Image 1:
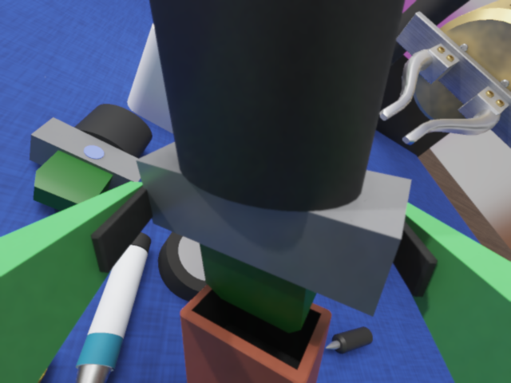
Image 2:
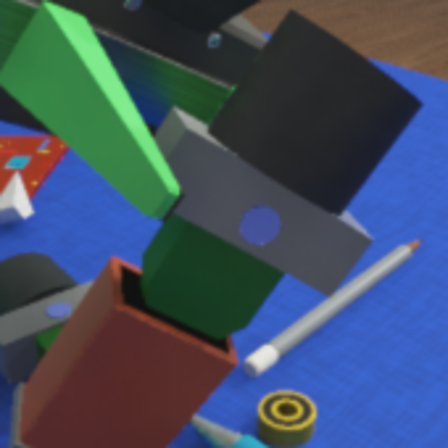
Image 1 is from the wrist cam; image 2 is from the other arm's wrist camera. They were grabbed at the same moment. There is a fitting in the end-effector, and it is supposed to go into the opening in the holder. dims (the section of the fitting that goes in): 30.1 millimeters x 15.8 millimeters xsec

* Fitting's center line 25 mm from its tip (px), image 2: (231, 236)
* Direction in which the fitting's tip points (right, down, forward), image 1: [0.01, 0.85, 0.53]
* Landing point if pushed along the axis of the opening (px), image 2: (176, 316)
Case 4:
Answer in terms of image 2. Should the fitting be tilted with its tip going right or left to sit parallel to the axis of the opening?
Left
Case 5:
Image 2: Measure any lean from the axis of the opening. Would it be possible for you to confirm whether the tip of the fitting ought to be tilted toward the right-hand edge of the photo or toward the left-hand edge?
It ought to be tilted toward the left-hand edge.
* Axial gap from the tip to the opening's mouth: 1.7 mm
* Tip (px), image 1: (262, 299)
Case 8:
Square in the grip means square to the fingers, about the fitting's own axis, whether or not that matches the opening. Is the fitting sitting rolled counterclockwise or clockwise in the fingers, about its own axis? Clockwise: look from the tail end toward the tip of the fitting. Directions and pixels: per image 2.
Clockwise
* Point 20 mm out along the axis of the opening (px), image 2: (216, 254)
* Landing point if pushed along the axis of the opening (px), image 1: (262, 303)
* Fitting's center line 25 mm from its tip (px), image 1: (262, 238)
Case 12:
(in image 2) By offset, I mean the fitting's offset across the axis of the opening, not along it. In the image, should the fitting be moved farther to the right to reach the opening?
No
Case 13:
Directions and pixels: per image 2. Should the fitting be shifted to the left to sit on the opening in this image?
Yes
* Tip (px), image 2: (179, 312)
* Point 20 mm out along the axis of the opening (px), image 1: (260, 259)
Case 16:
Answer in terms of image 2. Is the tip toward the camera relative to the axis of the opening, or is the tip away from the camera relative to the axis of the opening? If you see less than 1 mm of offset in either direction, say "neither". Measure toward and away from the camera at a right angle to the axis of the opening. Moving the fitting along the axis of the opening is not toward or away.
Toward
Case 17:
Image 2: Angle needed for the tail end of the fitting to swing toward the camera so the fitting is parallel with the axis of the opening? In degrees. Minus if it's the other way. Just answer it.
+6.7
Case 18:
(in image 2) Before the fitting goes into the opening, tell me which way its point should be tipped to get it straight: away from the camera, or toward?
Away
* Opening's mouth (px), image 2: (174, 308)
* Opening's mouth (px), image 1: (256, 311)
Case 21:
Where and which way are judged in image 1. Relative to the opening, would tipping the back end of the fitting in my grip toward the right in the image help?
Yes
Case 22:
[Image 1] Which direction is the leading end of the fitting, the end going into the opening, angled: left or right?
right
